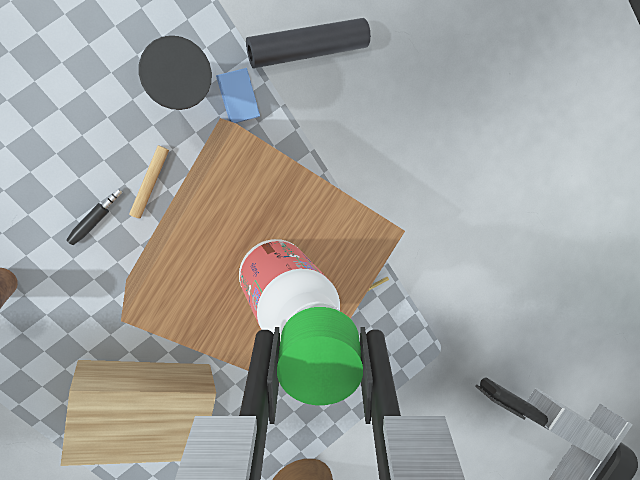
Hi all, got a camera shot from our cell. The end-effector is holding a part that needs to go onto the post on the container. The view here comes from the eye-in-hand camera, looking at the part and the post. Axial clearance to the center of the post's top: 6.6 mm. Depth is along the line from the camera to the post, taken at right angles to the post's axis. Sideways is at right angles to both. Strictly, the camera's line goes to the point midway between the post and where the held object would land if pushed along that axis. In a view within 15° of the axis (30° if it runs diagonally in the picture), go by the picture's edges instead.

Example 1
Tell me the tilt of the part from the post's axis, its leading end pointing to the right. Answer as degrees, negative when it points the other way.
20

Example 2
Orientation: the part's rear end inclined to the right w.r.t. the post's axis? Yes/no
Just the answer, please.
no
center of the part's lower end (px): [319, 339]
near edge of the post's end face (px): [299, 309]
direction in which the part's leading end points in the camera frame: [0.00, -0.41, 0.91]
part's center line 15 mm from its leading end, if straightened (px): [332, 358]
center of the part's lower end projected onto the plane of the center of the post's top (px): [314, 332]
